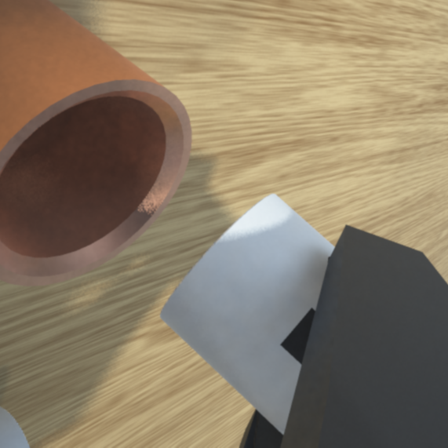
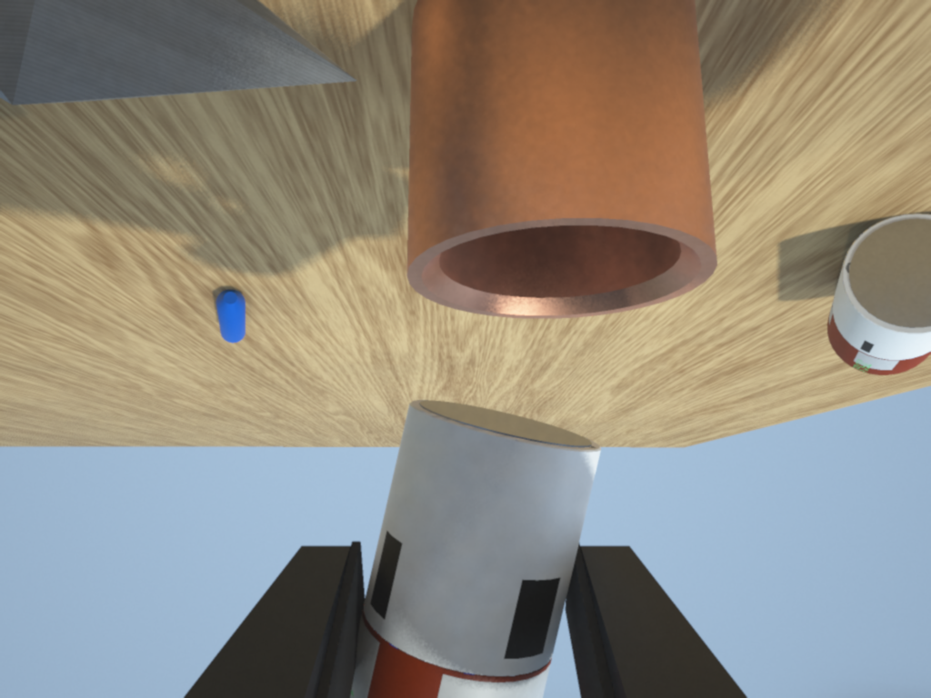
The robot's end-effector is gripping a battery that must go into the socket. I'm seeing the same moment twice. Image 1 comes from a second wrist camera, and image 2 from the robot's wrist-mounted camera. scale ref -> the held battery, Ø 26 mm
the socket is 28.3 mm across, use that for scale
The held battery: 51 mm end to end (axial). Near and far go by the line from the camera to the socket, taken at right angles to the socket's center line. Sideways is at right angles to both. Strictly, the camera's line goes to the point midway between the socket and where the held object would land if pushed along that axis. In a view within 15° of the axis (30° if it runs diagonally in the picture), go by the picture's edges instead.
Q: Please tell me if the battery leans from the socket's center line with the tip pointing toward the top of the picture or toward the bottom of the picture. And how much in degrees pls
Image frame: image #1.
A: up, 1°
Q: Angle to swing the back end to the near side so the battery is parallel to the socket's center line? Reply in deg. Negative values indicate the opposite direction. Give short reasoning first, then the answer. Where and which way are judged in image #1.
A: If it were straight, the battery would be seen about 63° from end-on
It's seen about 82° from end-on
Its back end leans 82 - 63 = 19° to the far side, so its tip points to the near side
=> +19
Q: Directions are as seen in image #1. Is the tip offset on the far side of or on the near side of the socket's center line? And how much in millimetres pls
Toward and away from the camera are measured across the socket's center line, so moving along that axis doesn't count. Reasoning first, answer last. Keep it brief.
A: Image #1: tip at (219, 253), socket at (96, 186)
Image #2: tip at (505, 421), socket at (557, 279)
Let g be the gap along the axis, d the offset away from image #1's camera, and s the offset downward in image #1
s ≈ -4.9 mm
In image #1 it looks 20.7 mm out along the axis: 0.78 g + 0.63 d + 0.02 s = 20.7
In image #2 it looks -7.5 mm across the axis (right is positive): -0.76 d - 0.65 s = -7.5
Solving: g = 15.3 mm, d = 14.1 mm
=> far side, 14.1 mm
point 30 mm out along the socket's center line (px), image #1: (234, 315)
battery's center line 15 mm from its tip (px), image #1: (288, 317)
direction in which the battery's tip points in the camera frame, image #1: [-0.75, -0.65, 0.12]
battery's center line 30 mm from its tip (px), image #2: (455, 638)
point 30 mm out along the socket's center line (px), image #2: (566, 540)
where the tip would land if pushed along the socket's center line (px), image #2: (503, 311)
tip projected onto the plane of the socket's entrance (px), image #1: (158, 200)
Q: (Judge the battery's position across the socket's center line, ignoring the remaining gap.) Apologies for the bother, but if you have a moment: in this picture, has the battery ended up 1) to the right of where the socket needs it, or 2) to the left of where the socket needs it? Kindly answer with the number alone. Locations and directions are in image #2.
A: 2
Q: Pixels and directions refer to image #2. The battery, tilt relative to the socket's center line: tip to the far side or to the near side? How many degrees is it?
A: near side, 13°
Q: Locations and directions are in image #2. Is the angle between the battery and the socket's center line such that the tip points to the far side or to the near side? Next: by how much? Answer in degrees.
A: near side, 13°
